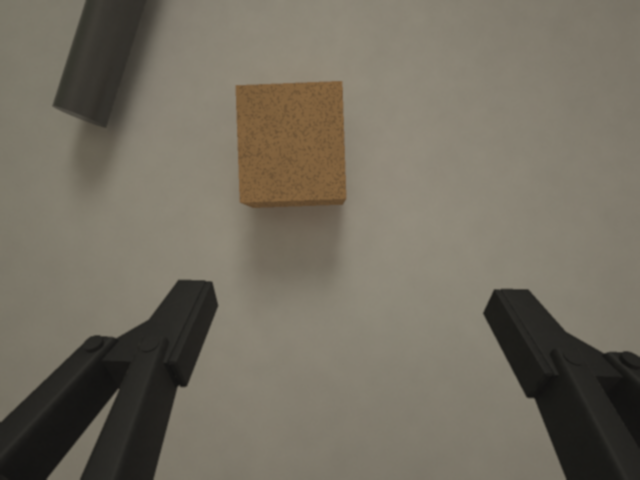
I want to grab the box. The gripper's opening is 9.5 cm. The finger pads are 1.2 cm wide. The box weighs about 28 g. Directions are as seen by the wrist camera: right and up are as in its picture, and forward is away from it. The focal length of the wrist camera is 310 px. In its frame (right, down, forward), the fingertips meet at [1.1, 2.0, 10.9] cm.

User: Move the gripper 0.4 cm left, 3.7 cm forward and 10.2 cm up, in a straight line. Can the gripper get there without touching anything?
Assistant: Yes
